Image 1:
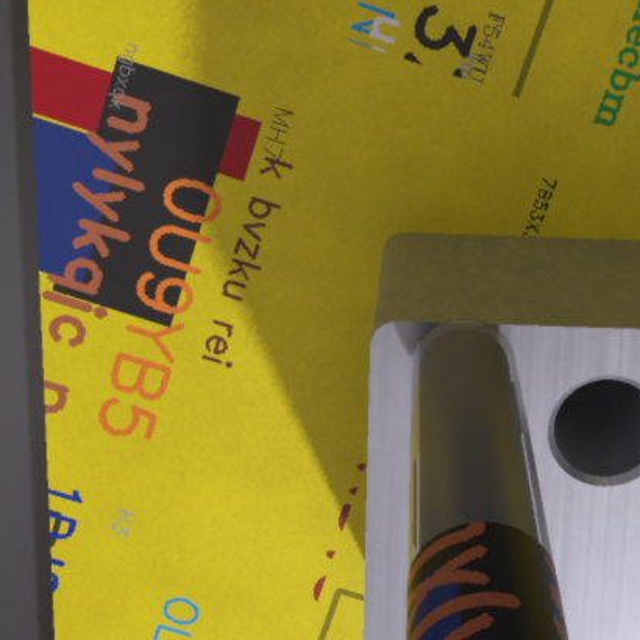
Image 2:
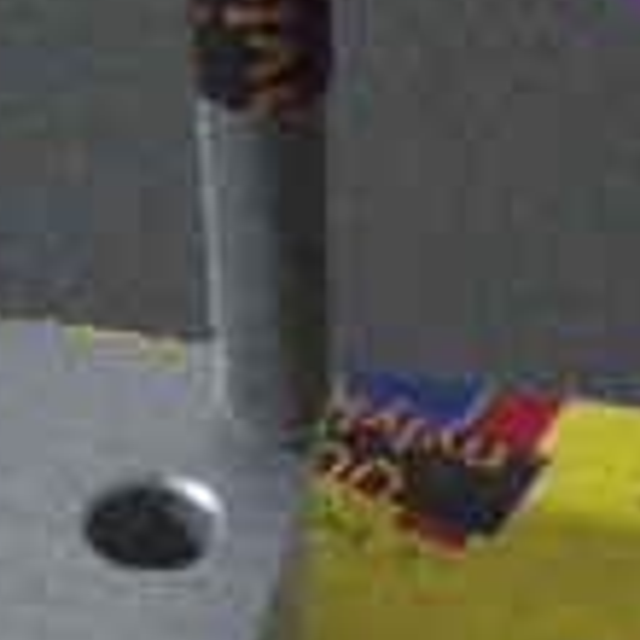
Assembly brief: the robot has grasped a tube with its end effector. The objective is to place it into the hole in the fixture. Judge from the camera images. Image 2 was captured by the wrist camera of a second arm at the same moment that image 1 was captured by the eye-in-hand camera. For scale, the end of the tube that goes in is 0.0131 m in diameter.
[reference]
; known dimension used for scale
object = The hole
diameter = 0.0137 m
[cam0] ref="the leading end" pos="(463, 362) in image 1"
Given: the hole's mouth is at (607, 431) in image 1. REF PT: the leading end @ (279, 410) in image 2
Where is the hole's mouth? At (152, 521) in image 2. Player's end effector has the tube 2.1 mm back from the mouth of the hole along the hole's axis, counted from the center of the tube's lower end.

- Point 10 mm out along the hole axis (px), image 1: (622, 470)
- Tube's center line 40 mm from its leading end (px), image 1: (482, 588)
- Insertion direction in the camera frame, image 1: [0.00, -0.19, 0.98]
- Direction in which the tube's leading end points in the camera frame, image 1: [0.00, -0.30, 0.95]
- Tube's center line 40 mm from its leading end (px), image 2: (263, 72)
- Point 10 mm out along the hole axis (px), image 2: (154, 447)
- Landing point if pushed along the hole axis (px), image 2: (278, 425)
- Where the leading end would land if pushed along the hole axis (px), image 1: (462, 355)
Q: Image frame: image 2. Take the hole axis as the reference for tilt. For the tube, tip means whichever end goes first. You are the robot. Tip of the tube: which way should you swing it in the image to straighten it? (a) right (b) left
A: b
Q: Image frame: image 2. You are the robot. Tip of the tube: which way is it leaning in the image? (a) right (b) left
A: a
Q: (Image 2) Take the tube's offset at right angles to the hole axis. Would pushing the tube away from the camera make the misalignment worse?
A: Yes
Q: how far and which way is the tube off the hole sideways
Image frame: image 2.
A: 12.9 mm right
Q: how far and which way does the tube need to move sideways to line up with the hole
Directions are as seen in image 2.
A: 12.9 mm left
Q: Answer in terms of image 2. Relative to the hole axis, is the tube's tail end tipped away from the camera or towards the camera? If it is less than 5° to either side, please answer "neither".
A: neither
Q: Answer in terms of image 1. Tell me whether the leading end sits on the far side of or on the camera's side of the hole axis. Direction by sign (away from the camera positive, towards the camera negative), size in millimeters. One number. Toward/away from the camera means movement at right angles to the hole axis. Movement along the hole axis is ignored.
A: -14.9
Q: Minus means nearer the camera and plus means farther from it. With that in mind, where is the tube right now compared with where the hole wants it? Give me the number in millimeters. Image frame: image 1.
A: -14.9 mm
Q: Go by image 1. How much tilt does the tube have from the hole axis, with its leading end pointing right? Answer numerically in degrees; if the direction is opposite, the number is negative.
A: 2
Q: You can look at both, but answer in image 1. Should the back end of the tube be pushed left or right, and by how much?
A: Right, 2°
